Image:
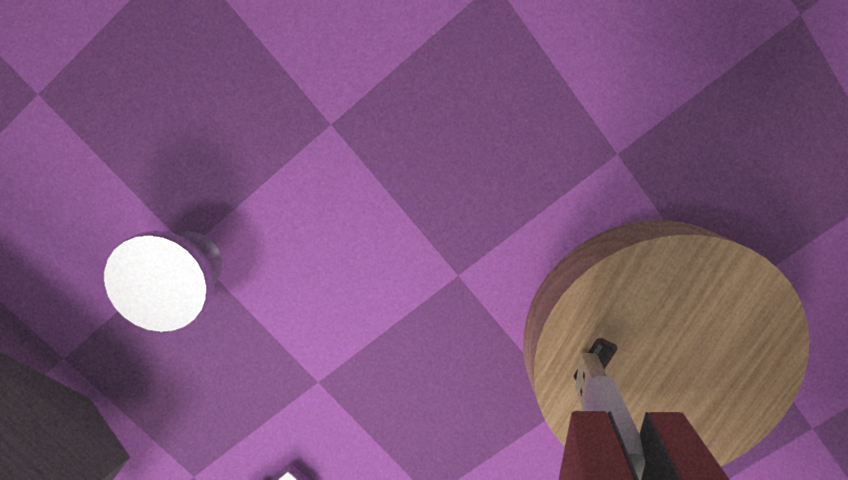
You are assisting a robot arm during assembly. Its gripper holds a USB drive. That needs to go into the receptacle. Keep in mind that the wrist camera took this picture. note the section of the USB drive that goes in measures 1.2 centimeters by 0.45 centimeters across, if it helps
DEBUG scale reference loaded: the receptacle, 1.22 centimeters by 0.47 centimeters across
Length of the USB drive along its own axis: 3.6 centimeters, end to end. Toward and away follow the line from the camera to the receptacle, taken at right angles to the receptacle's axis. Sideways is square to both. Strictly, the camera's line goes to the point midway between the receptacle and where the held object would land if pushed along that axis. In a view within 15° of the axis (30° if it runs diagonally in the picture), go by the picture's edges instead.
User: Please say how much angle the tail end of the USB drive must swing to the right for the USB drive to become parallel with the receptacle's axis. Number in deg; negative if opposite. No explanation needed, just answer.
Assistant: 6

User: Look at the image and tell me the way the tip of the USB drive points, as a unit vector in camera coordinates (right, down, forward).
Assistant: [0.04, -0.40, 0.92]

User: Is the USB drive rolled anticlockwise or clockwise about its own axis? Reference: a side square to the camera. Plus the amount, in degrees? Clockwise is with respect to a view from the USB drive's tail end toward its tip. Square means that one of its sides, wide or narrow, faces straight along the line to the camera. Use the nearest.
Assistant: Clockwise, 25°

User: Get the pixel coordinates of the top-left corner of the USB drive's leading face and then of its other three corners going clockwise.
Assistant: (580, 352), (597, 352), (590, 388), (574, 387)

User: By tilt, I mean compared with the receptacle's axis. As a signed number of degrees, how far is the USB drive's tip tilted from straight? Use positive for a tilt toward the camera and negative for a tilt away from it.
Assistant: +6°

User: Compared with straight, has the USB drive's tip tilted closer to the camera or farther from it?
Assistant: Closer to the camera.

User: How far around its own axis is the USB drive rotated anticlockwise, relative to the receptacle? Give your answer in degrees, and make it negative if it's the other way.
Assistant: 25

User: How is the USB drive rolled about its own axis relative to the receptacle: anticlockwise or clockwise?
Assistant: Anticlockwise

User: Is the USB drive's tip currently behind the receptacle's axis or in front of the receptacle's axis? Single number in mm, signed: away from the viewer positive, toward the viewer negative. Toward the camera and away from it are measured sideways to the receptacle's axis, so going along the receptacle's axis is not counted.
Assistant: 0.2

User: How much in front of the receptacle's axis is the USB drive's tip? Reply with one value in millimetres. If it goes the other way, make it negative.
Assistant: -0.2

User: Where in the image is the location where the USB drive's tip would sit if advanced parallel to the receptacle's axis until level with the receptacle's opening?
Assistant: (584, 368)

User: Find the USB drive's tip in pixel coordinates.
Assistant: (585, 370)

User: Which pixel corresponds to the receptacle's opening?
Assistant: (595, 362)
